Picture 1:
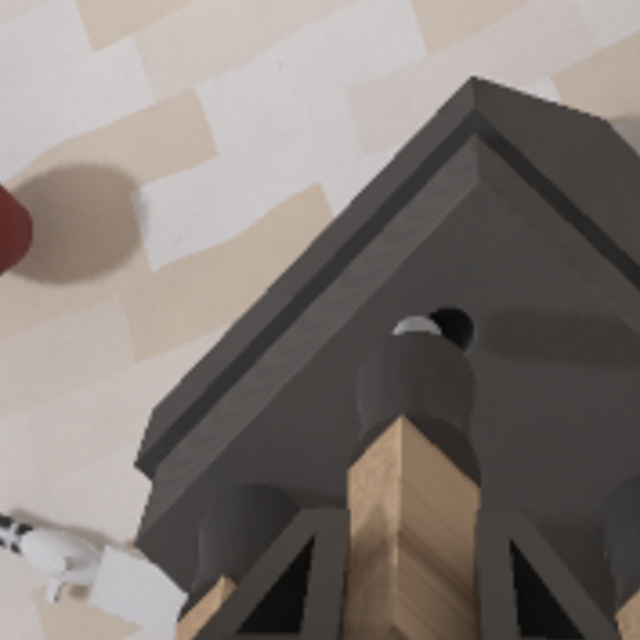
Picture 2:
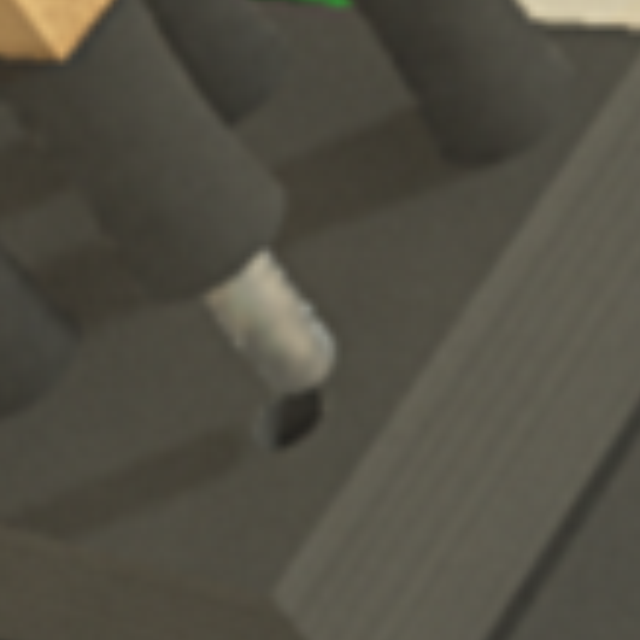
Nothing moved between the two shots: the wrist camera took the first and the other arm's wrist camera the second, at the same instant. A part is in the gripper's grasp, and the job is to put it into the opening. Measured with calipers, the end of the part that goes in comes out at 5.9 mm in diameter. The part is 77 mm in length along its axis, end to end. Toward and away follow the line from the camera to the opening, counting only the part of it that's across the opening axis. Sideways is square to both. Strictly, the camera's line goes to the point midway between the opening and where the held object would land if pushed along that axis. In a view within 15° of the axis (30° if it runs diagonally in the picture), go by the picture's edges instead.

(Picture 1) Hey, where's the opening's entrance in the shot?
(449, 333)
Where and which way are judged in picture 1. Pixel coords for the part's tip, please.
(417, 340)
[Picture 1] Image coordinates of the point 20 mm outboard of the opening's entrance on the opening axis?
(450, 401)
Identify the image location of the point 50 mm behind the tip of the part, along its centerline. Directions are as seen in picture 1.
(412, 543)
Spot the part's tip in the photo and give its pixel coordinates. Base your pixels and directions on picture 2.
(302, 366)
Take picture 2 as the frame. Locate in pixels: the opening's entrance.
(288, 418)
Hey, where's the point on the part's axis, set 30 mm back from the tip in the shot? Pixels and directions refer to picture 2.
(94, 86)
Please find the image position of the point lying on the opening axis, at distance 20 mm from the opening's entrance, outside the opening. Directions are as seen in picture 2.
(156, 244)
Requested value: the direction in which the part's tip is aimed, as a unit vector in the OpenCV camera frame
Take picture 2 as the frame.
[0.44, 0.60, 0.67]
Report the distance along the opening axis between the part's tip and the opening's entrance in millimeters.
4.7 mm
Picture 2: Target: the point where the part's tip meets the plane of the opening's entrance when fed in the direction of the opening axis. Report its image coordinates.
(332, 405)
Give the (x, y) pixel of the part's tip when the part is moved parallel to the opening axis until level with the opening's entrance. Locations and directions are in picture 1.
(417, 326)
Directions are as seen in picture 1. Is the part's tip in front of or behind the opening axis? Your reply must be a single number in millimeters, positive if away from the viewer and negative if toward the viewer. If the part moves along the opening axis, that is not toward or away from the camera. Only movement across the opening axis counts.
-1.0
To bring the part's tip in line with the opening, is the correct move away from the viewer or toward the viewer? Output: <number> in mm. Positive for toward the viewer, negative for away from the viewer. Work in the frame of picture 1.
-1.0
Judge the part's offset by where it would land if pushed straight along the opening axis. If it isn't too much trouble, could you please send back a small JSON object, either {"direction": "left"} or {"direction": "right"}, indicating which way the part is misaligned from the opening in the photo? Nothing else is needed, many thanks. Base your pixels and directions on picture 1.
{"direction": "left"}
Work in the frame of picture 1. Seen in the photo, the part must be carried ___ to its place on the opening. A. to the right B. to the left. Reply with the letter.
A
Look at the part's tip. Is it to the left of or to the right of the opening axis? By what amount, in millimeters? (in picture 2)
Right, 3.3 mm
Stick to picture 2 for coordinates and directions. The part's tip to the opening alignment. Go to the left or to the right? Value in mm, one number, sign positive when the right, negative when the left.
-3.3
